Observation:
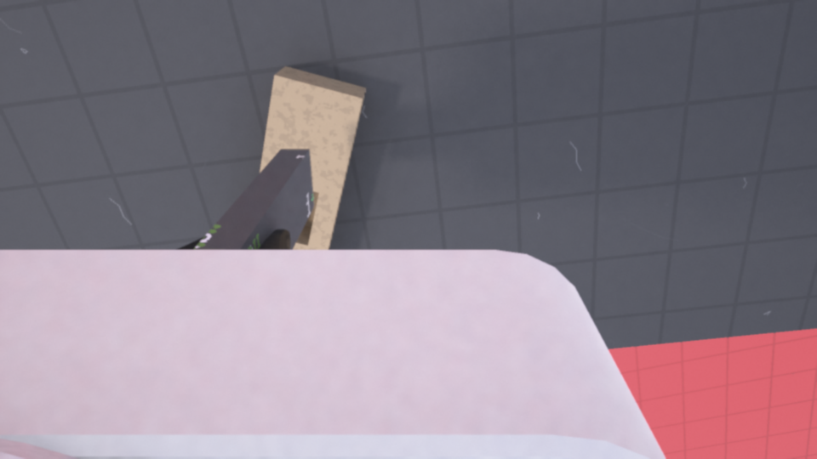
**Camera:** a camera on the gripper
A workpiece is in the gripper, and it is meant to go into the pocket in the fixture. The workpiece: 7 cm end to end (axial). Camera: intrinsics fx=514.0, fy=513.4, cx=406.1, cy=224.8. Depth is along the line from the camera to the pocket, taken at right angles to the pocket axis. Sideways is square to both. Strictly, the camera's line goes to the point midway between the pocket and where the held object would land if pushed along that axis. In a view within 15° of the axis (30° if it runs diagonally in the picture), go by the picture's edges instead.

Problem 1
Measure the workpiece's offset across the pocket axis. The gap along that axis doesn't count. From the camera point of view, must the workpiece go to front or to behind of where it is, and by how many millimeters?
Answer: To behind, 27 mm
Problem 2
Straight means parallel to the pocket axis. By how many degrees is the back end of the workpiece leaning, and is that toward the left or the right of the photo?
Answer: 2°, toward the left.
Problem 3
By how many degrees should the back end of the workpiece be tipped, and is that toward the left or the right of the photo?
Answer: 2°, toward the right.
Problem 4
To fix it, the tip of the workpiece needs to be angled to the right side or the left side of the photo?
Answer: It needs to be angled to the left side.
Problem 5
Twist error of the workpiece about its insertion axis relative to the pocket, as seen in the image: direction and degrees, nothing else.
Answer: counterclockwise 15°
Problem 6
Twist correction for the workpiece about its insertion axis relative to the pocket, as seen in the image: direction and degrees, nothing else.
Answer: clockwise 15°
